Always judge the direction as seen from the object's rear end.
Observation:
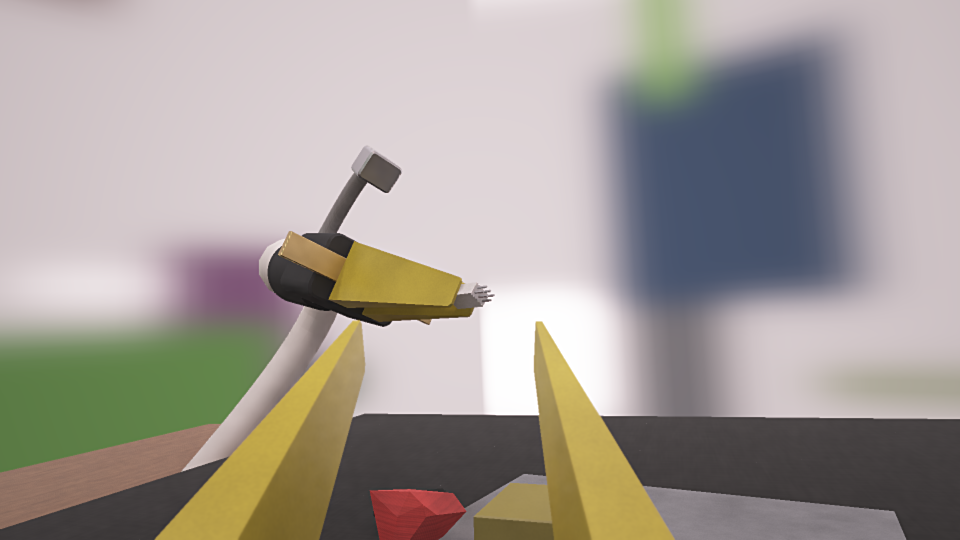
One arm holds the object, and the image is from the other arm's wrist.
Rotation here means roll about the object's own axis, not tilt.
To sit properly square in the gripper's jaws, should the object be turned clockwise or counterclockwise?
clockwise
